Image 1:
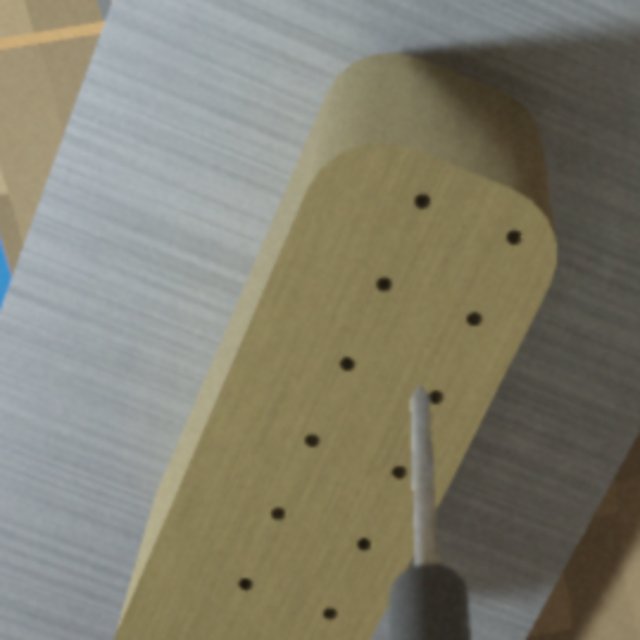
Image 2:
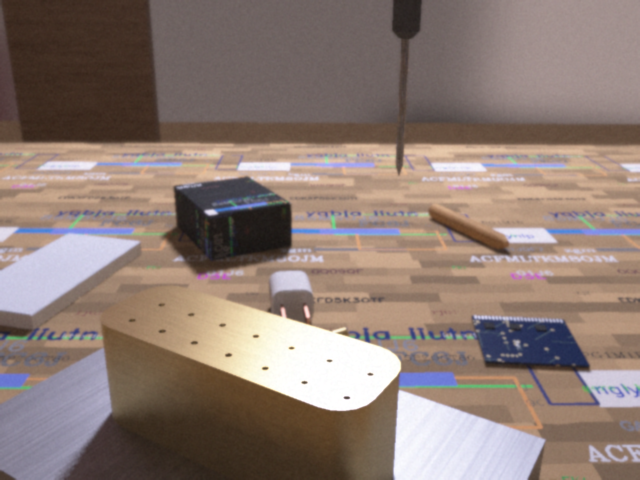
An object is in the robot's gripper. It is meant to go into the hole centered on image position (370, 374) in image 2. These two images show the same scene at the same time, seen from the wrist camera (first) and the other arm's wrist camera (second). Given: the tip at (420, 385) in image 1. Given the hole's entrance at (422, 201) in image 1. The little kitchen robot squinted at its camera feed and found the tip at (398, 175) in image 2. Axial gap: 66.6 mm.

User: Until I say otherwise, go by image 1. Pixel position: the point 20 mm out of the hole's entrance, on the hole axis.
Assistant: (420, 257)

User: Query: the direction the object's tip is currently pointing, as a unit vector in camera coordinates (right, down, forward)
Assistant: [-0.04, -0.40, 0.92]

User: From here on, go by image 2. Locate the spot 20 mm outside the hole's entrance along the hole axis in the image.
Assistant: (372, 319)

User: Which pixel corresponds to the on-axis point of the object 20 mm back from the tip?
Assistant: (402, 105)

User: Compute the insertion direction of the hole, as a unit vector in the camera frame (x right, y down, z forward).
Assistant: [-0.01, 0.93, 0.36]

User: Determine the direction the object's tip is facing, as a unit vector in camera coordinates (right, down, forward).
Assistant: [0.00, 0.92, 0.39]

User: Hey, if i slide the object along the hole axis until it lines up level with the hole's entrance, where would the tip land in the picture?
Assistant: (388, 377)

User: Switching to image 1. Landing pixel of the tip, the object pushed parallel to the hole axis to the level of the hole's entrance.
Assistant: (427, 166)

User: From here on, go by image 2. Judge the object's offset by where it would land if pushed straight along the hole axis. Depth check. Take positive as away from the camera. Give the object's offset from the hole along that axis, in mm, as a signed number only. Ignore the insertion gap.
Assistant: -1.0

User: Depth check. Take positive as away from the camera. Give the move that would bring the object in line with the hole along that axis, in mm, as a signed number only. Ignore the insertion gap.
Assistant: +1.0

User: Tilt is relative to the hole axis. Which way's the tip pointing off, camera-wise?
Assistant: Away from the camera.
